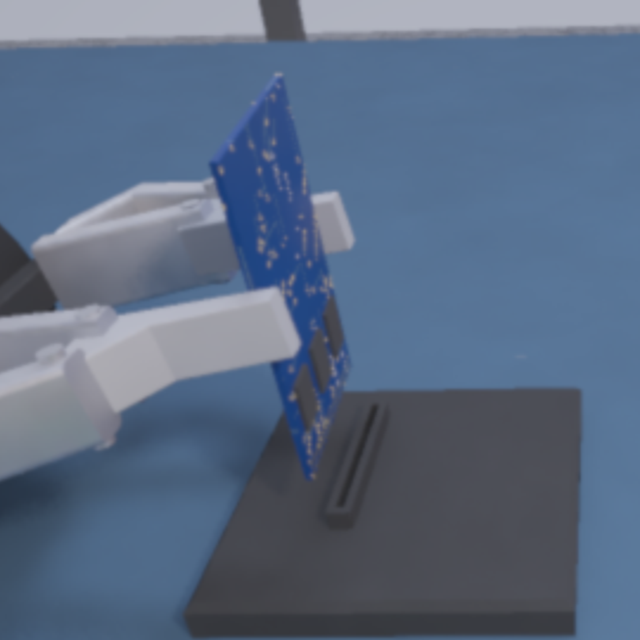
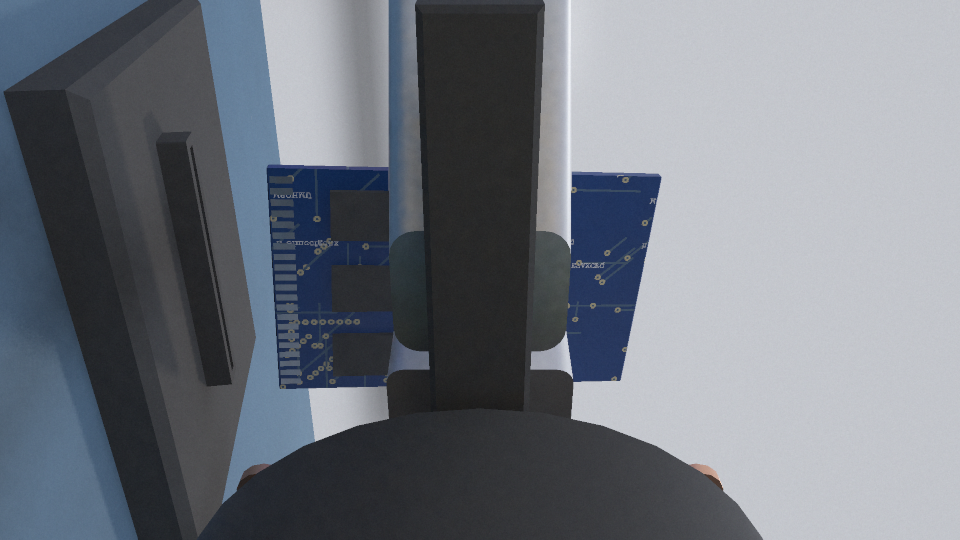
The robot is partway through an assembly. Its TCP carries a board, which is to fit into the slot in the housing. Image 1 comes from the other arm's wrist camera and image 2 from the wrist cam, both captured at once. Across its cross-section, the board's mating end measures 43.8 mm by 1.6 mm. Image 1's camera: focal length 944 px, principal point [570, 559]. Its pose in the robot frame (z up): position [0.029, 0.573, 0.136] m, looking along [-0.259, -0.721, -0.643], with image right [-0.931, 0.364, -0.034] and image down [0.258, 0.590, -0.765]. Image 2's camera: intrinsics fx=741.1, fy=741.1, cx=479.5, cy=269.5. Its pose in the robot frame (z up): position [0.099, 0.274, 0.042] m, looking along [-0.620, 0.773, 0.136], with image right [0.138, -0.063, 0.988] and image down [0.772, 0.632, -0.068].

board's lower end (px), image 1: [330, 419]
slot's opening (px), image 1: [359, 451]
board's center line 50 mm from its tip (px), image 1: [273, 206]
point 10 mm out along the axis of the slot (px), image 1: [351, 415]
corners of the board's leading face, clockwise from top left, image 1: [345, 367], [351, 367], [313, 479], [306, 479]
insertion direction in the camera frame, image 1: [0.03, 0.77, 0.64]
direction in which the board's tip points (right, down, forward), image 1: [0.04, 0.72, 0.70]
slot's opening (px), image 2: [213, 266]
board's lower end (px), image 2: [273, 284]
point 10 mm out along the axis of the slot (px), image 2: [271, 262]
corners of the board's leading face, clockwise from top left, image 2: [267, 166], [279, 382], [279, 387], [266, 169]
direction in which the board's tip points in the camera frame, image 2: [-0.99, 0.00, -0.16]
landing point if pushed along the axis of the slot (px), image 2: [211, 289]
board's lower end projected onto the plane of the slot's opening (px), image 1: [339, 457]

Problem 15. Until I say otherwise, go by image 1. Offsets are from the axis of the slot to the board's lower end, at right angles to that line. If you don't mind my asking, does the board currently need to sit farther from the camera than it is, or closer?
farther

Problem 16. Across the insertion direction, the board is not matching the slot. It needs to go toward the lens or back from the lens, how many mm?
Back from the lens, 0.7 mm.

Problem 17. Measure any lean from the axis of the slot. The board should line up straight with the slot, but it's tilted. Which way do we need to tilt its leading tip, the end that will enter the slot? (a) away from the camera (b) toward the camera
b

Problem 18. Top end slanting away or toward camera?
toward

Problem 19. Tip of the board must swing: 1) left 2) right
1

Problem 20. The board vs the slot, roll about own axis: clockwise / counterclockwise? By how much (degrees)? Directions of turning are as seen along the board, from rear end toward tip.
0.0°

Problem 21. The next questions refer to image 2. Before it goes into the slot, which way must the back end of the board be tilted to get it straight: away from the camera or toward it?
The back end must be tilted 1.6° toward the camera.

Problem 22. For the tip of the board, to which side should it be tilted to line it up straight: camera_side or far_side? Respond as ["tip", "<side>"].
["tip", "far_side"]
